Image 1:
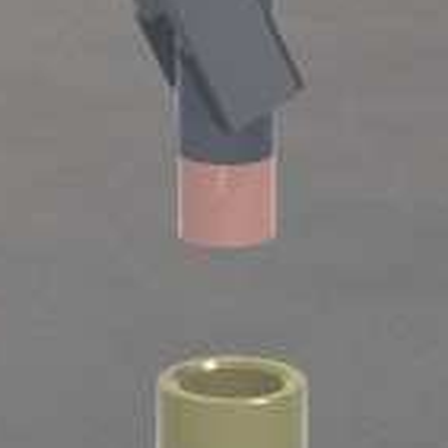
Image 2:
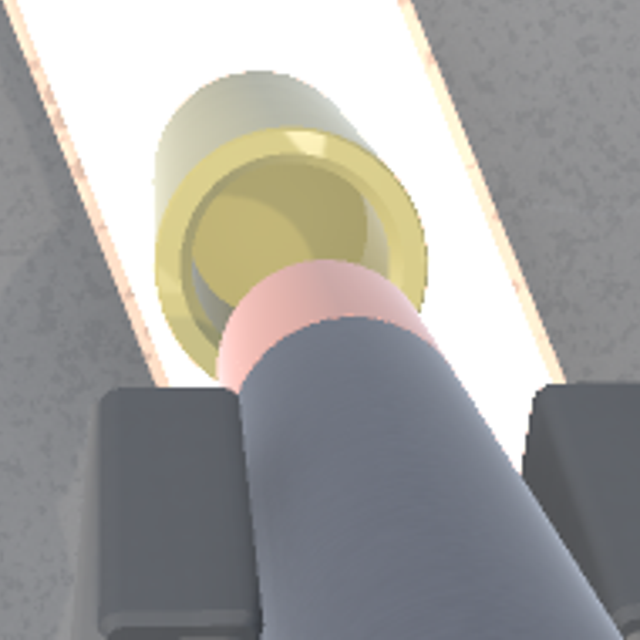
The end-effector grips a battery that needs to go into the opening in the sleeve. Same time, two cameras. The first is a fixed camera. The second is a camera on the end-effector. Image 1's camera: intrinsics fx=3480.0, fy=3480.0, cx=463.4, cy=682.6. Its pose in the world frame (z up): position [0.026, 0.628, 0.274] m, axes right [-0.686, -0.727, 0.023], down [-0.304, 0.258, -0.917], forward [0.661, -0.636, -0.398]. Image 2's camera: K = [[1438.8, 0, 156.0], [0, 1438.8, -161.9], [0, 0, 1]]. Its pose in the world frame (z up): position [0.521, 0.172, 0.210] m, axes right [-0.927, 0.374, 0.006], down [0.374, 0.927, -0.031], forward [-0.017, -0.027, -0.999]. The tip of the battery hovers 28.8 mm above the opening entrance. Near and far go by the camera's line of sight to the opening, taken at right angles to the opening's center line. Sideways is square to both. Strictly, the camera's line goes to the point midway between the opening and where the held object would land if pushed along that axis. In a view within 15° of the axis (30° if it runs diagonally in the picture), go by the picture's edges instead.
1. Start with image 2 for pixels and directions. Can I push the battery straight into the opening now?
Yes. It's lined up and straight, so push it straight in.
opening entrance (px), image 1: [231, 379]
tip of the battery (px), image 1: [226, 235]
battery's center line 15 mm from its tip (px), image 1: [226, 158]
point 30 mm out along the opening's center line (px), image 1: [231, 229]
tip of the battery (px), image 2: [324, 367]
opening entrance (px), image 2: [291, 265]
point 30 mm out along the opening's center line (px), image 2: [327, 360]
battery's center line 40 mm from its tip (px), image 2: [411, 603]
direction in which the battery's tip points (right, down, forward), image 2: [-0.01, 0.03, 1.00]
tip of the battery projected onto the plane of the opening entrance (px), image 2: [291, 274]
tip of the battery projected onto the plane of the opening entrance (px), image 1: [227, 379]
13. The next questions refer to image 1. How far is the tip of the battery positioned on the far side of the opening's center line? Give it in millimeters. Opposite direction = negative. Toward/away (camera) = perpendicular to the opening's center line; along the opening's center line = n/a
-0.2
